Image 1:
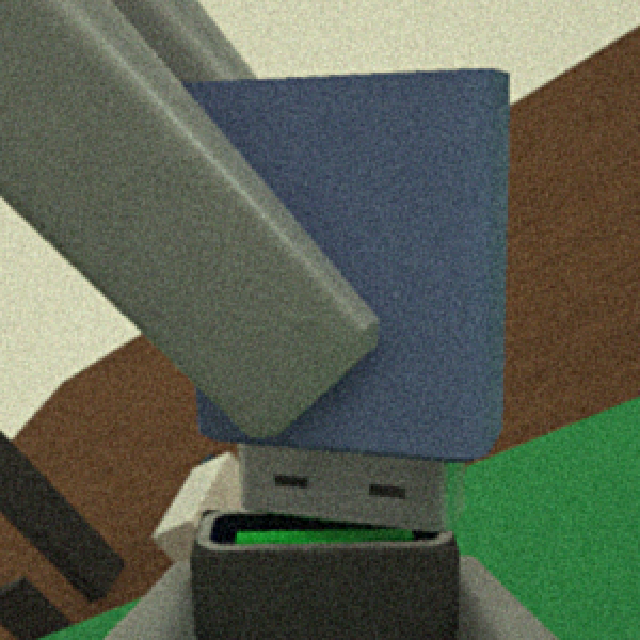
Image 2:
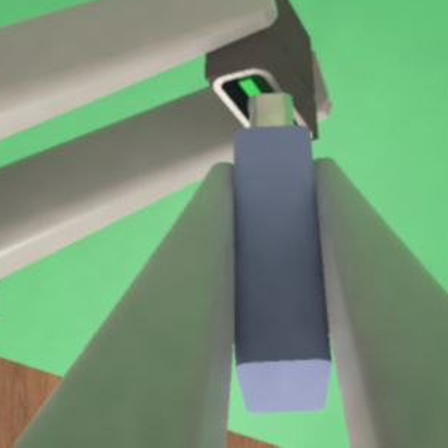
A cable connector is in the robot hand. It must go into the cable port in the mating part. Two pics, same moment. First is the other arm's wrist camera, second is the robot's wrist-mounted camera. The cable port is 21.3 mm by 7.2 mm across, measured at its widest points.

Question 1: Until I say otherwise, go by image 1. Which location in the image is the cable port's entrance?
(324, 527)
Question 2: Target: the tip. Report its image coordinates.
(350, 509)
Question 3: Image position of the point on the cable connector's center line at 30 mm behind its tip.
(343, 182)
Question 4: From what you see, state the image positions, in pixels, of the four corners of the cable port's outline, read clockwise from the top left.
(214, 514), (432, 509), (442, 541), (206, 545)
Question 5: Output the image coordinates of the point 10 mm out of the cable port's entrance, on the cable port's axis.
(322, 426)
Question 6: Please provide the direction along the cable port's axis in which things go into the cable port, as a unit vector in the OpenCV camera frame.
[0.02, 0.96, 0.27]
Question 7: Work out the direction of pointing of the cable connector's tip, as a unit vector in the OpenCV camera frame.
[0.03, 0.97, 0.25]
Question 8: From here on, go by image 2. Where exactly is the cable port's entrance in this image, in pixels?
(265, 112)
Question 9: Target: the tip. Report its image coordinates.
(271, 129)
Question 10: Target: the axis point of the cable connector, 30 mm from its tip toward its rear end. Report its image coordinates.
(281, 319)
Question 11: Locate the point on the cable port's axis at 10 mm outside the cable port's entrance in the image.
(267, 168)
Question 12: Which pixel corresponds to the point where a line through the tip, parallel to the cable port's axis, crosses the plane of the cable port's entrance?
(271, 120)
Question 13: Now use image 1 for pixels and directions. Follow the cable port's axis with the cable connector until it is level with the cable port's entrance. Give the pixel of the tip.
(350, 526)
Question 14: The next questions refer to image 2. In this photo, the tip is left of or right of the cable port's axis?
right
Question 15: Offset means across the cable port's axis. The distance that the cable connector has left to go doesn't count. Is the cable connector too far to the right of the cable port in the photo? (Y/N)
Y
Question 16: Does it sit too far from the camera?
Yes.
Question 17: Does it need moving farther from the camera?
No.
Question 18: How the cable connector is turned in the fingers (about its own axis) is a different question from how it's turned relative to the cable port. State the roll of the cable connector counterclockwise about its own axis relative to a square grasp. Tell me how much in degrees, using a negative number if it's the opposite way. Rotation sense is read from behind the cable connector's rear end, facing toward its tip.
0
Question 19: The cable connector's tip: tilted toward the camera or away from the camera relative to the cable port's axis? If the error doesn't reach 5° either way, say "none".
none
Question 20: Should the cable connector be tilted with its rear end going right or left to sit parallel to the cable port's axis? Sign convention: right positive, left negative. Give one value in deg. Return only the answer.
-1
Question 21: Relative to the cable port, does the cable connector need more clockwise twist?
No.
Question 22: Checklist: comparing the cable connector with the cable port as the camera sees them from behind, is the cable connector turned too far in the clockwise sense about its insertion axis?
Yes
